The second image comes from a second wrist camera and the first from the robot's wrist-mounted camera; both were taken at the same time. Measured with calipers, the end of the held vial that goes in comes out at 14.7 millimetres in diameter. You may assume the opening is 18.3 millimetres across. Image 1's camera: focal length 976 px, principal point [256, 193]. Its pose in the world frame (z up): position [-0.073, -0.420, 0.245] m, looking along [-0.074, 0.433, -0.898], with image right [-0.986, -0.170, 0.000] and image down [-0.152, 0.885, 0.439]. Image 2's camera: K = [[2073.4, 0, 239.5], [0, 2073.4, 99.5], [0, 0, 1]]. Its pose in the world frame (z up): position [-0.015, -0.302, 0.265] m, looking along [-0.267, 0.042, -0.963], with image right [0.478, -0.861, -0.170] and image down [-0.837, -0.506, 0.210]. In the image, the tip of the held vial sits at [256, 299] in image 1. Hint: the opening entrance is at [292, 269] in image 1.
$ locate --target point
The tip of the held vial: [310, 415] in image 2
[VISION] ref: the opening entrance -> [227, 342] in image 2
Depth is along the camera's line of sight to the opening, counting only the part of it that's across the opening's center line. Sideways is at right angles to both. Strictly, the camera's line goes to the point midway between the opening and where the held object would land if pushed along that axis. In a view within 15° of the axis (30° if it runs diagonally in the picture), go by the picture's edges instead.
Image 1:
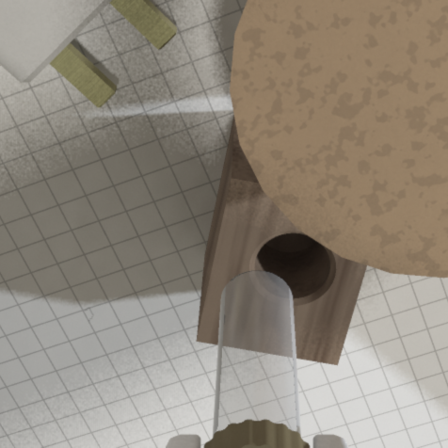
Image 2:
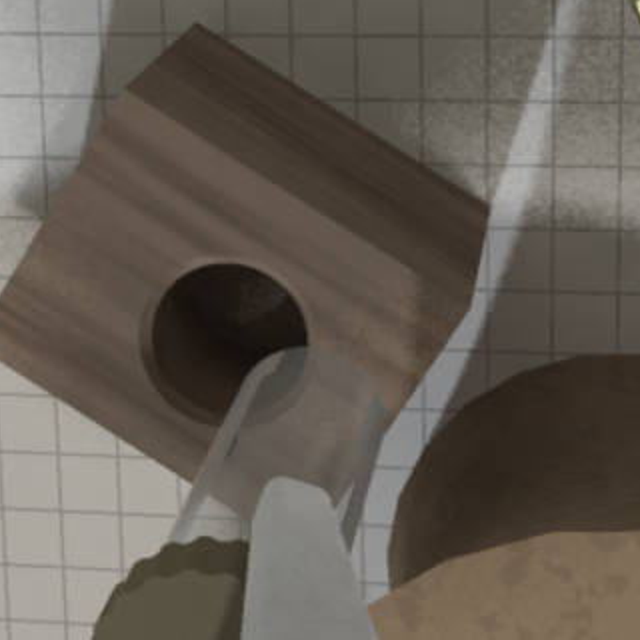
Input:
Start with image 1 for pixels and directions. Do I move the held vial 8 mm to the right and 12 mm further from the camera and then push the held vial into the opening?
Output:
Yes. It's already straight, so go ahead.
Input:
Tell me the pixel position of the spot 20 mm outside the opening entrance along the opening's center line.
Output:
[295, 315]
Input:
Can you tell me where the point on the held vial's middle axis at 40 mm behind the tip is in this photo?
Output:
[256, 426]
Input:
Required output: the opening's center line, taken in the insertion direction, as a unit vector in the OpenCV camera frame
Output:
[0.00, -0.44, 0.90]
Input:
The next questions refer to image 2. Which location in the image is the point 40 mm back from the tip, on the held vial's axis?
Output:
[241, 596]
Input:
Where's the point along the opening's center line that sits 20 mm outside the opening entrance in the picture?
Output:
[194, 404]
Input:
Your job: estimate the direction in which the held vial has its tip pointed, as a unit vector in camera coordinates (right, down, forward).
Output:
[0.17, -0.21, 0.96]
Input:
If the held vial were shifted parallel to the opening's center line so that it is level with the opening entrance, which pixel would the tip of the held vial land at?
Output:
[349, 314]
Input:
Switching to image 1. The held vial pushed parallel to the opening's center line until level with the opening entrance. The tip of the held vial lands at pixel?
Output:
[256, 225]
